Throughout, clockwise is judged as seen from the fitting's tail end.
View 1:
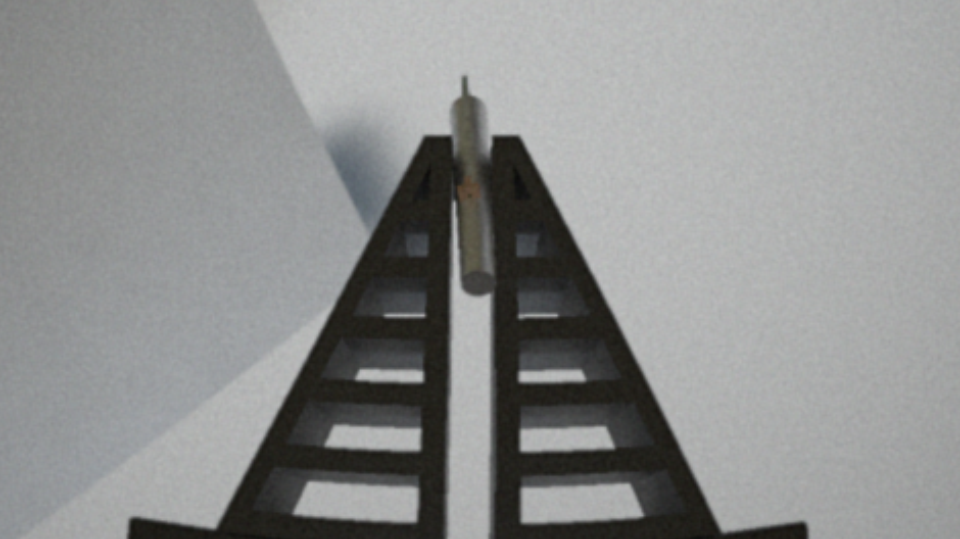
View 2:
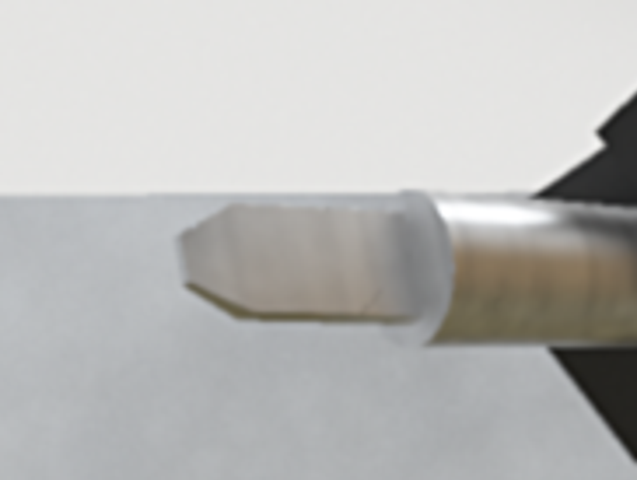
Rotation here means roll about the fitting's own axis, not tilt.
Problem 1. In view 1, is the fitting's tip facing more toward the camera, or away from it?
away

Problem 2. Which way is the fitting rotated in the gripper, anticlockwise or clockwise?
anticlockwise
